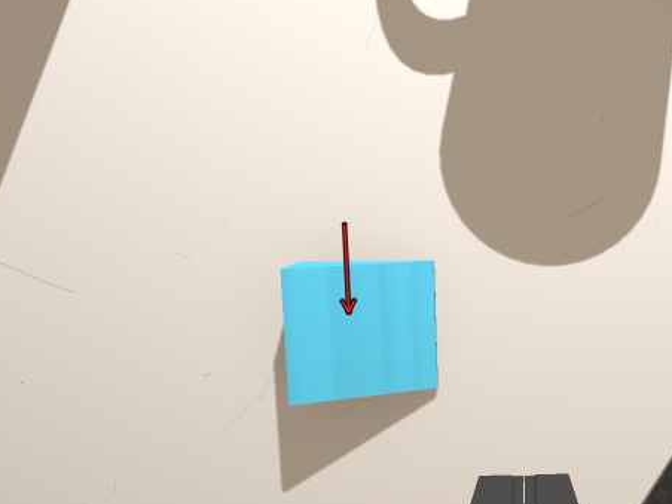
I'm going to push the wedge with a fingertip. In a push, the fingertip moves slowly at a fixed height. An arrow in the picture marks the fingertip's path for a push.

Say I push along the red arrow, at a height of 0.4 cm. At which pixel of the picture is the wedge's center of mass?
(347, 329)

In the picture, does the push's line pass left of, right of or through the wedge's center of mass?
Through it

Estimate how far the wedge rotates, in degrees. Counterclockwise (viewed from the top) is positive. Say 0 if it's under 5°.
0
